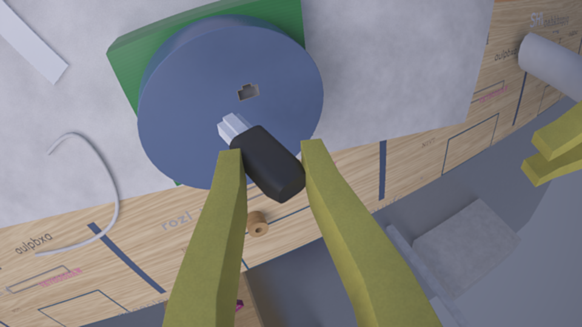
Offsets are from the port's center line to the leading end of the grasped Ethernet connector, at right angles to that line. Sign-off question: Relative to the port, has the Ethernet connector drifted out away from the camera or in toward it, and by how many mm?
In toward the camera, 12.4 mm
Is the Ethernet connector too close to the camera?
Yes.
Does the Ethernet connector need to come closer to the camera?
No.
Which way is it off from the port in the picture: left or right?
Left
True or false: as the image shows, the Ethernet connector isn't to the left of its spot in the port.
False
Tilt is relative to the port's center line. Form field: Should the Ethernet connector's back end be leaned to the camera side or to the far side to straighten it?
The back end should be leaned 10° to the camera side.
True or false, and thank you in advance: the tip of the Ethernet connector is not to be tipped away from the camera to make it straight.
False
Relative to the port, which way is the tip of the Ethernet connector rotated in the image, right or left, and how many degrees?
Left, 15 degrees
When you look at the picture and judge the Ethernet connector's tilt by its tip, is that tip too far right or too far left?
The tip is too far left.
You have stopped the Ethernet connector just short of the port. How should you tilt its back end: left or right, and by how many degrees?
Left, 15°
